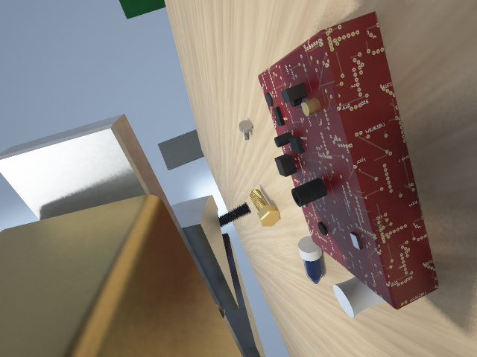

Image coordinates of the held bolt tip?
x=248, y=207

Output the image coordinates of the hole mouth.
x=296, y=197

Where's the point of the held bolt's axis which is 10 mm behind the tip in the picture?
x=228, y=217

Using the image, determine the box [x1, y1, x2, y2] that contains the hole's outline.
[292, 191, 299, 204]

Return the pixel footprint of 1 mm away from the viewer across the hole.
0.6

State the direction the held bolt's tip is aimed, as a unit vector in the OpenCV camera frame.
[0.89, -0.45, 0.10]

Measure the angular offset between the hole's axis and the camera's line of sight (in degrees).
73

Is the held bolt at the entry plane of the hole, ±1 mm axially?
no

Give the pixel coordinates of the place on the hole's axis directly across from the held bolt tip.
x=252, y=217

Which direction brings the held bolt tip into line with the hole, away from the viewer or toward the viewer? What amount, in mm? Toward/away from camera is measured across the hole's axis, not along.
2.3 mm away

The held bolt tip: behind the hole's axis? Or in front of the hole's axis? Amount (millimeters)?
2.3 mm in front
